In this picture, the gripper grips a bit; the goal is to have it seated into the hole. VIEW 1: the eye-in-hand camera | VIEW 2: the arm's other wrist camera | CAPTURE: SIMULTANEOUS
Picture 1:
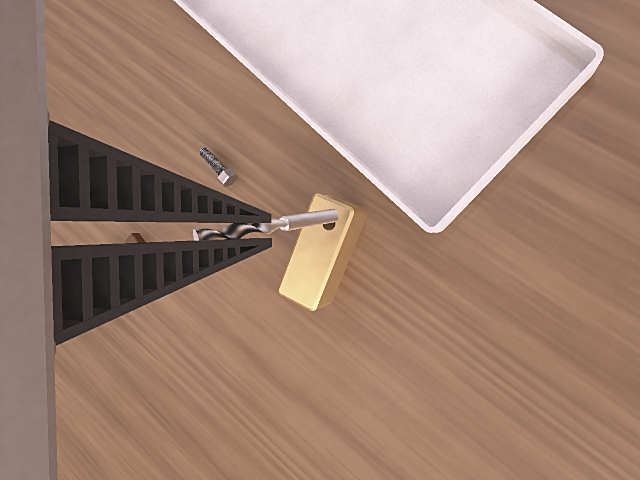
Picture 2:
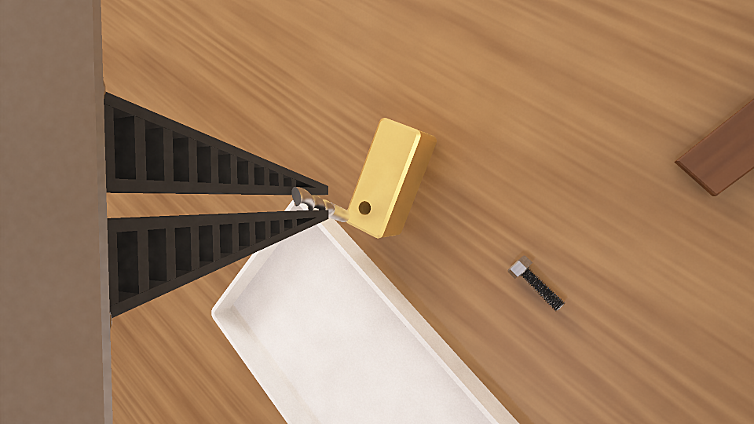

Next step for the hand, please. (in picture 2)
Tilt the bit's rear end 6 degrees toward the bottom of the picture and 19 degrees away from the viewer, pivoting on its leading end. Move the bit 3 mm toward the top of the picture and 6 mm toward the viewer. Then push it straight in.
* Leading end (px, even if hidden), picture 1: (334, 215)
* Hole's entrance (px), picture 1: (328, 223)
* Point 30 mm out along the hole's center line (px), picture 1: (301, 222)
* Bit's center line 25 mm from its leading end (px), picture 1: (294, 221)
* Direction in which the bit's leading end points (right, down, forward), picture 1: [0.66, -0.15, 0.74]
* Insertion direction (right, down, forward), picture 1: [0.38, -0.03, 0.92]
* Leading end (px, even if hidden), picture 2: (343, 215)
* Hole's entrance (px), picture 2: (364, 208)
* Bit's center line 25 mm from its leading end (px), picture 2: (331, 210)
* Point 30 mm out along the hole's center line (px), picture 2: (330, 209)
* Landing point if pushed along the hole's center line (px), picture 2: (353, 215)
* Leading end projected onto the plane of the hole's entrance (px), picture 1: (341, 215)
